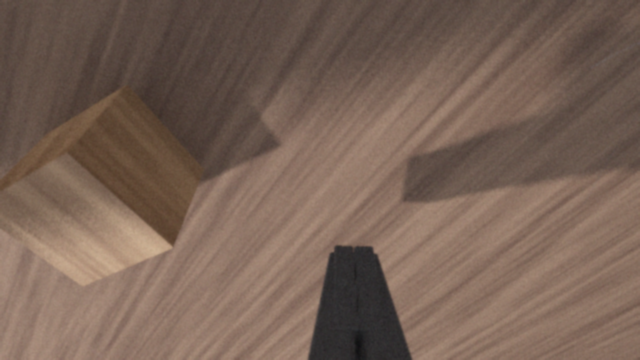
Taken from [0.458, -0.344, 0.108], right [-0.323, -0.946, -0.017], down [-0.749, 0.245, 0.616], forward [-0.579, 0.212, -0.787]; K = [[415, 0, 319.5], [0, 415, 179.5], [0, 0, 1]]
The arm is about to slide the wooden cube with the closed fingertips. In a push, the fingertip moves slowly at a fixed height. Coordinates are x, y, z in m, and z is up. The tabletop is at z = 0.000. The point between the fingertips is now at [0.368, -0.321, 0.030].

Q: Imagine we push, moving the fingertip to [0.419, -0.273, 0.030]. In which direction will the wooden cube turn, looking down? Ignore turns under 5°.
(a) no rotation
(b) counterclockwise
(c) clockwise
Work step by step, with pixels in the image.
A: The push goes from [351, 267] to [95, 170].
In the image, it goes mostly left.
The center of mass is at [104, 186]. Projected to the push's height, it's at [83, 217].
The push's line passes above the center of mass.
Pushing left, above the center of mass, turns it counterclockwise.
Answer: b
